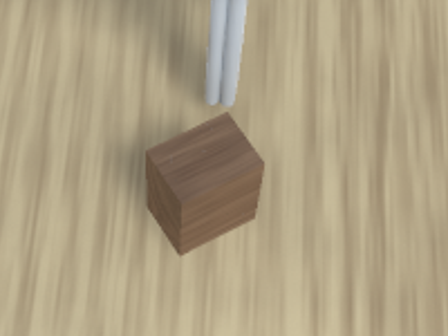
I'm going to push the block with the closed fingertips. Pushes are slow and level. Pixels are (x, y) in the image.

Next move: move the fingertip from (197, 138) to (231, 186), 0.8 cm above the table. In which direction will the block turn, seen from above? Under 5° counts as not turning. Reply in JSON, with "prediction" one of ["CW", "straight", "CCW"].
{"prediction": "CW"}
